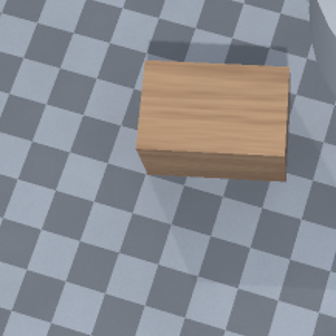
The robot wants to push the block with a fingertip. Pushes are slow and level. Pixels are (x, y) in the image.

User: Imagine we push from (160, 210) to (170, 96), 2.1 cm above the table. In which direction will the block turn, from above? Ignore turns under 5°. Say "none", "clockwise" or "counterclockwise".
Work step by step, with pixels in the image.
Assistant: In the image, it goes mostly up.
The center of mass is at (216, 122).
The push's line passes left of the center of mass.
Pushing up, left of the center of mass, turns it clockwise.
Answer: clockwise
